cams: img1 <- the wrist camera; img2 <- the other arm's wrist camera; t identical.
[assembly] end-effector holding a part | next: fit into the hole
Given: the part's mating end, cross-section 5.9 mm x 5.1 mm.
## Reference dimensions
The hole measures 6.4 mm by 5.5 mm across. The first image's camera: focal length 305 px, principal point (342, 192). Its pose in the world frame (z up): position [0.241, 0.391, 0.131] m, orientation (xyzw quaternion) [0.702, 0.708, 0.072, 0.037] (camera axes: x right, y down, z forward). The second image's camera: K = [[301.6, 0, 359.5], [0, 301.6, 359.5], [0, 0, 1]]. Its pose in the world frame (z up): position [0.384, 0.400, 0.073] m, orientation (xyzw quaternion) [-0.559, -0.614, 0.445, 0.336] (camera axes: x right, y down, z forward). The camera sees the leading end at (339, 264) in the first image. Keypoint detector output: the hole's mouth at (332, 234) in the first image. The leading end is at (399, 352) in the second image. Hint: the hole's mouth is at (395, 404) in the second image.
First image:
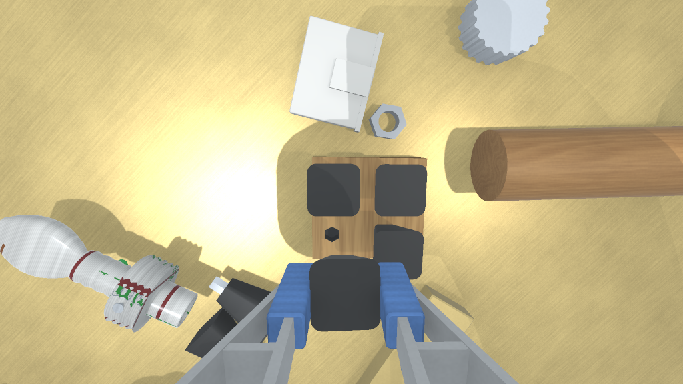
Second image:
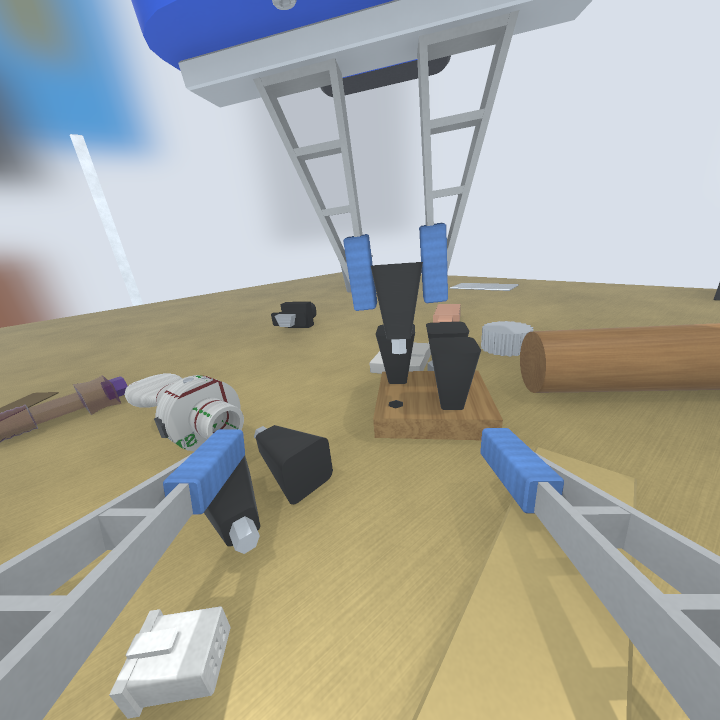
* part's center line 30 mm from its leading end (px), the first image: (345, 294)
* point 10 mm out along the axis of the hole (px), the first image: (332, 241)
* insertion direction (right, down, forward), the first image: [-0.05, -0.15, 0.99]
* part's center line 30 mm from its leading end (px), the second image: (396, 266)
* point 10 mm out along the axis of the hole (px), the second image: (394, 382)
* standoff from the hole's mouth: 23.7 mm
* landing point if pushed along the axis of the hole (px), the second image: (401, 408)
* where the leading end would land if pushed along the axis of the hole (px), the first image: (337, 242)

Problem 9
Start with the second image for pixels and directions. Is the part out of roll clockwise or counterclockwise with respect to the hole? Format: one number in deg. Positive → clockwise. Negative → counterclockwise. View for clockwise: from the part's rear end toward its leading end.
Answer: -1

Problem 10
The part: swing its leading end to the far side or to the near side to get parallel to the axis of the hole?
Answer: far side

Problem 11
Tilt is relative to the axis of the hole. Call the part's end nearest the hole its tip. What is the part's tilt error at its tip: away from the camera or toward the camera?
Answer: The tip is off by 9° toward the camera.

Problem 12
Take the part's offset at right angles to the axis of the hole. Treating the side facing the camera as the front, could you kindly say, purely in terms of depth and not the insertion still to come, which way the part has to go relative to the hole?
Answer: Toward the back

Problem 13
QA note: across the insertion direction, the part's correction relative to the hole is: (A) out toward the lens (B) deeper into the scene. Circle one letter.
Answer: B

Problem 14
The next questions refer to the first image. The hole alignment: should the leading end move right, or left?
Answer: left

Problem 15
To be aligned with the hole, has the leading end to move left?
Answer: yes
